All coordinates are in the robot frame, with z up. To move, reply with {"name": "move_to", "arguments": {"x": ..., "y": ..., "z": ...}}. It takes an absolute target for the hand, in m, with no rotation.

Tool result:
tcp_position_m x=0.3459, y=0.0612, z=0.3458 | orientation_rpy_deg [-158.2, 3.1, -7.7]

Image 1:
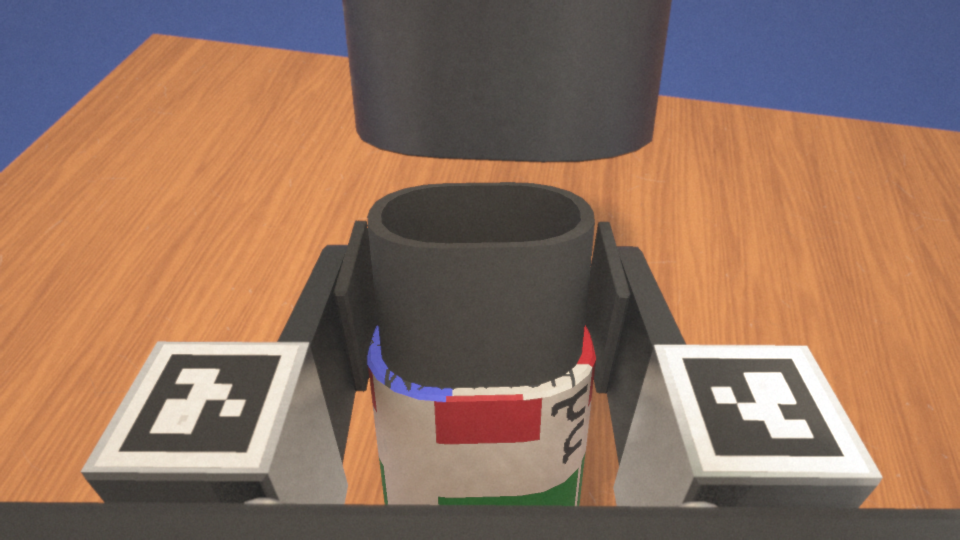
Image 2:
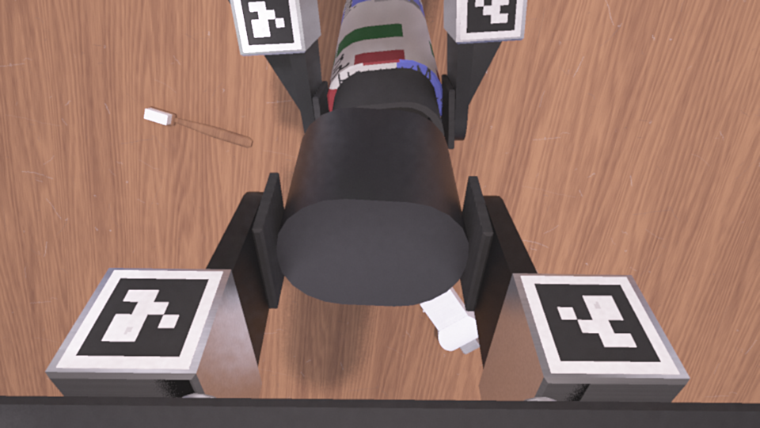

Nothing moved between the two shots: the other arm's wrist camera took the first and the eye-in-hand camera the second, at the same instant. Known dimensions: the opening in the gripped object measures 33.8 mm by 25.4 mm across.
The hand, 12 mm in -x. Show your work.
Now at x=0.3459, y=0.0612, z=0.3458
Move by x=-0.0120, y=0.0000, z=0.0000
x: 0.3459 - 0.0120 = 0.3339
y: 0.0612 + 0.0000 = 0.0612
z: 0.3458 + 0.0000 = 0.3458
=> {"name": "move_to", "arguments": {"x": 0.3339, "y": 0.0612, "z": 0.3458}}
